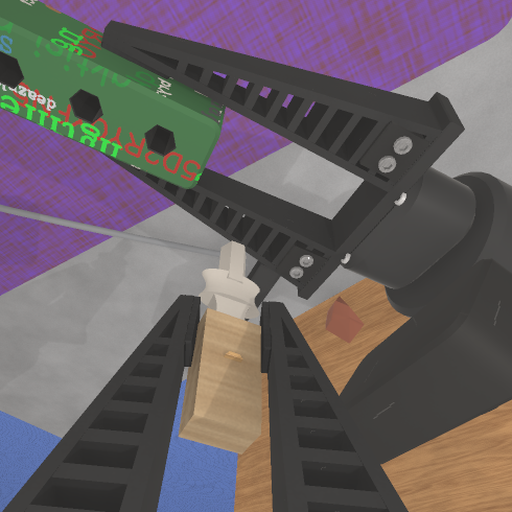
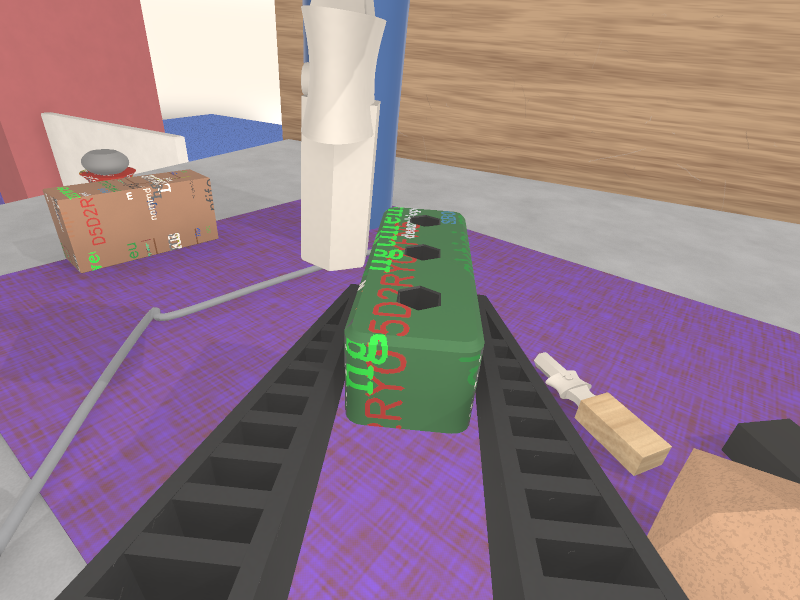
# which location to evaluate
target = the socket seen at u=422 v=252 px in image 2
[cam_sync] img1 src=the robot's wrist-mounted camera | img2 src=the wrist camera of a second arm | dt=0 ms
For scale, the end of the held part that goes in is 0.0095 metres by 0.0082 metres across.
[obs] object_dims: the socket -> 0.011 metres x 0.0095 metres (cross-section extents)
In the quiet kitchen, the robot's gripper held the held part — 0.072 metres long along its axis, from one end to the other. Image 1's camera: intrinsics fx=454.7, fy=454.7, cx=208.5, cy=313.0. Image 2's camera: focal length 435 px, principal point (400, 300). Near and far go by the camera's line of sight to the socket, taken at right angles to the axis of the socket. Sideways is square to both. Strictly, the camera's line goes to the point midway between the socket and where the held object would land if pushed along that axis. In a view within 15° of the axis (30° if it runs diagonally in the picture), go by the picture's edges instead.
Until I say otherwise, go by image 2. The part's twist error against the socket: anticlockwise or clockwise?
The twist error is anticlockwise.
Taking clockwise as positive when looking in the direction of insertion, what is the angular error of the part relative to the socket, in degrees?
-3°
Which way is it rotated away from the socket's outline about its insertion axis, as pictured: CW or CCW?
CCW
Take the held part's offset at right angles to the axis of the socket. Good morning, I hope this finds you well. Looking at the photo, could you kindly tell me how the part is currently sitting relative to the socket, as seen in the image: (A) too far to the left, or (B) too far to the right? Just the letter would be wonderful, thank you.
A
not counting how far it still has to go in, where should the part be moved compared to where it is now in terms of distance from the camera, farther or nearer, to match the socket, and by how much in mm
farther, 62.5 mm
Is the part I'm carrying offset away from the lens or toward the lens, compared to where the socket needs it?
It's offset toward the lens.
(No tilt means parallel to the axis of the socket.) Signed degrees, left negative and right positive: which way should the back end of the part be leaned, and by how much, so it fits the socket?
-4°
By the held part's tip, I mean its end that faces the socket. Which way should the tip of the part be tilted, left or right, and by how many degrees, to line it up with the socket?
Right, 4 degrees
